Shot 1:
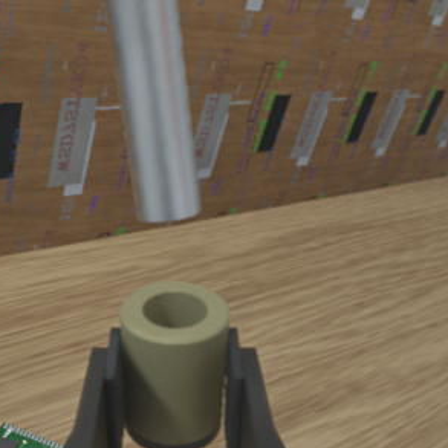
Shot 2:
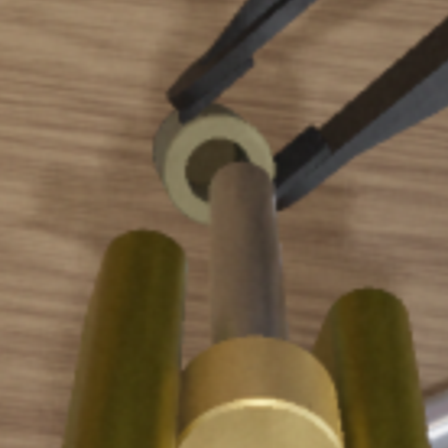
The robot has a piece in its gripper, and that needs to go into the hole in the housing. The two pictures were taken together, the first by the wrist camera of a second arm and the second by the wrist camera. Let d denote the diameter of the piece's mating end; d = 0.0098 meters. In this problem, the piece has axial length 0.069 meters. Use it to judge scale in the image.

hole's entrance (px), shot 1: [175, 309]
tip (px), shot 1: [169, 214]
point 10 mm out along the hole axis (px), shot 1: [176, 257]
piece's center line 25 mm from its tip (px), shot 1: [145, 35]
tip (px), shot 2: [241, 191]
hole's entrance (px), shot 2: [218, 171]
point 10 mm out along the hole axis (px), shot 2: [226, 180]
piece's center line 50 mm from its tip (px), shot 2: [251, 376]
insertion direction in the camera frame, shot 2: [-0.13, -0.19, 0.97]
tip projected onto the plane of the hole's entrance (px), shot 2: [227, 173]
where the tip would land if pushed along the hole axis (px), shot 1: [168, 312]

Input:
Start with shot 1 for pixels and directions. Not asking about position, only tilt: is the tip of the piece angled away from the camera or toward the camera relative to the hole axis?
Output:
toward

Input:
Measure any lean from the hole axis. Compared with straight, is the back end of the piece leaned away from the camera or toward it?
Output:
Away from the camera

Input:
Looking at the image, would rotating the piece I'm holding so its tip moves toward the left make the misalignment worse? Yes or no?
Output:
No

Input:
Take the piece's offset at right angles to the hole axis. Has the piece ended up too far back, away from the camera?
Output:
No

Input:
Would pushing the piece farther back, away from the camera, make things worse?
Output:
No
